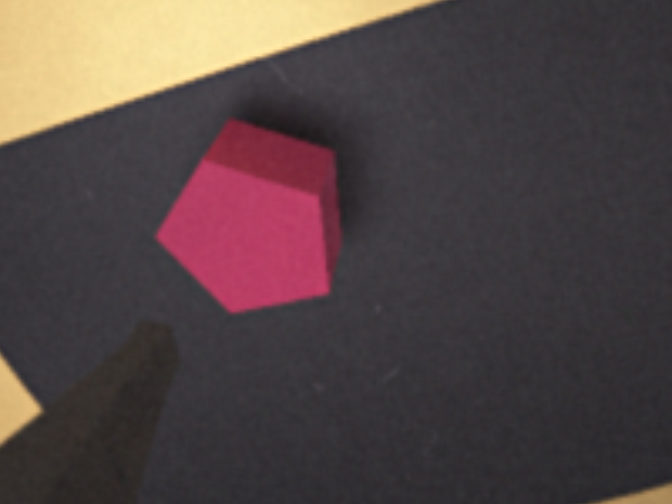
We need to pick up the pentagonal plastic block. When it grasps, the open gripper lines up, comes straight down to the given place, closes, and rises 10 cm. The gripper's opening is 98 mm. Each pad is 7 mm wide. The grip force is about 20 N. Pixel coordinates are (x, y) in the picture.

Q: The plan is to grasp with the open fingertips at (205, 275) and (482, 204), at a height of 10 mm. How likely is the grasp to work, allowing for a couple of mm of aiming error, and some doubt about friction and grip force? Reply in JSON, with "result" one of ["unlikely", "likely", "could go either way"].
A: {"result": "likely"}
